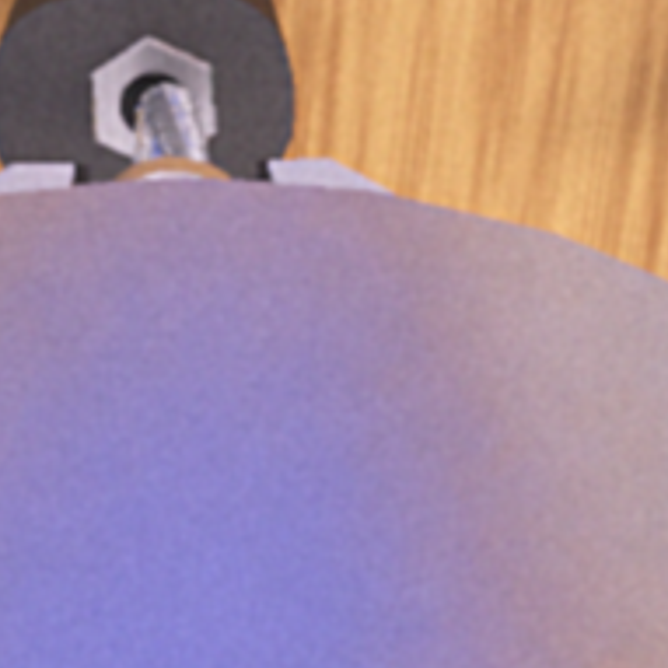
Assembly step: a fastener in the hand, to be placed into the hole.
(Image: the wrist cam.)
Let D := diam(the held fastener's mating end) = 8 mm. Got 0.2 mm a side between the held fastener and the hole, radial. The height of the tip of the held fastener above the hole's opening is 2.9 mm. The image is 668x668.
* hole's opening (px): [153, 105]
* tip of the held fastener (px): [169, 116]
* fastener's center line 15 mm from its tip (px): [170, 149]
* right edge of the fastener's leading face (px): [201, 116]
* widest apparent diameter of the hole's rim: 70 px
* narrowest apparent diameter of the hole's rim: 67 px
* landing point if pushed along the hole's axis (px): [169, 109]
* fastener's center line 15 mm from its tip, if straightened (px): [170, 154]

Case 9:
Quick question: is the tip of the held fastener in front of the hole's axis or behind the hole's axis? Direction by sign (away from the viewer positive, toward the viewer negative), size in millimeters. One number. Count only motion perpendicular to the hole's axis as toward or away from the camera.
+1

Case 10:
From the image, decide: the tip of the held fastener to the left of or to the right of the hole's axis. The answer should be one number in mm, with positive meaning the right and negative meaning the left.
+2

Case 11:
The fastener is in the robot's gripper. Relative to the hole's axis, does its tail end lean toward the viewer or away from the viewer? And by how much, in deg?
2° toward

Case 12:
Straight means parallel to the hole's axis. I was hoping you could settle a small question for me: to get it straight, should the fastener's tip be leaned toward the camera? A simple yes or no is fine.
Yes
